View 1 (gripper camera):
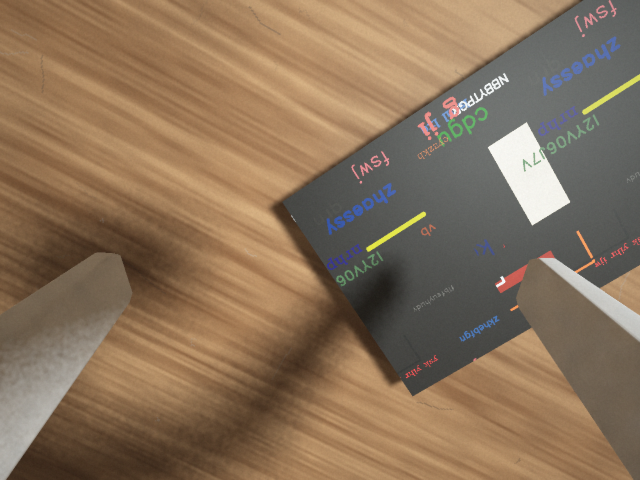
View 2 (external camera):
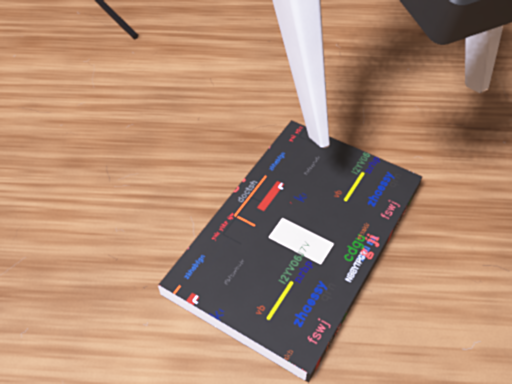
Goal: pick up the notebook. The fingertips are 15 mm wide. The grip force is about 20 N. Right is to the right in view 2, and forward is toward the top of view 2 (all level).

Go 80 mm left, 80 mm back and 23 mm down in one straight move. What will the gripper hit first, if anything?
Nothing
